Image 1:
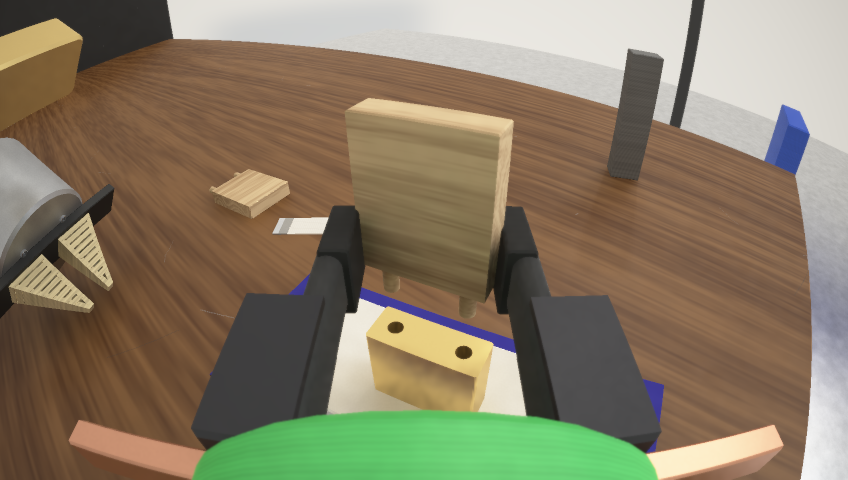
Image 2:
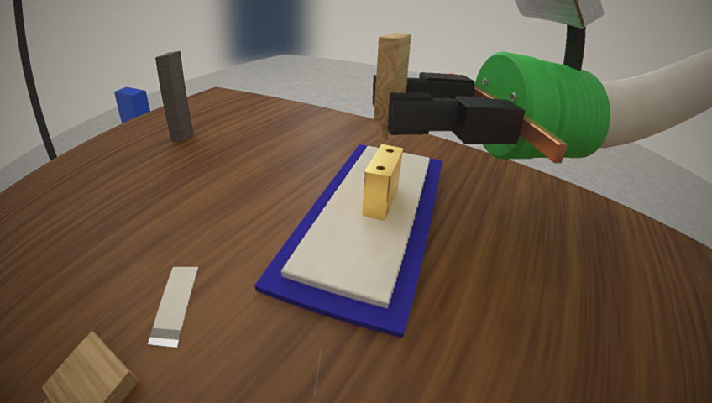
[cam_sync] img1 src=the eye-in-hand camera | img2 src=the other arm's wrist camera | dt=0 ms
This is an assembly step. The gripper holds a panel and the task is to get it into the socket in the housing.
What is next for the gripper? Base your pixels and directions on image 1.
It's lined up and straight, so push it straight in.
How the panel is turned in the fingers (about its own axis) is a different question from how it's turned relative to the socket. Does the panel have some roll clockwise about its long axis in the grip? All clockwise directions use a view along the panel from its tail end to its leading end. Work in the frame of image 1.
Yes
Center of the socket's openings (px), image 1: (428,339)
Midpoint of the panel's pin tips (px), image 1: (428,301)
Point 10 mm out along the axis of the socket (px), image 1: (428,319)
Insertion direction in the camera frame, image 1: [0.01, 0.80, 0.60]
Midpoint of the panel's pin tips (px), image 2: (388,132)
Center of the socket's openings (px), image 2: (385,158)
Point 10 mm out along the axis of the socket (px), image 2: (387,144)
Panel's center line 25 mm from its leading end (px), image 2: (392,91)
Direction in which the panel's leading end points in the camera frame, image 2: [-0.04, 0.81, 0.59]
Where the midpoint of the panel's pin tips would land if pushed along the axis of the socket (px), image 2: (385,158)
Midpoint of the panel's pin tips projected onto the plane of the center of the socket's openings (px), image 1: (428,340)
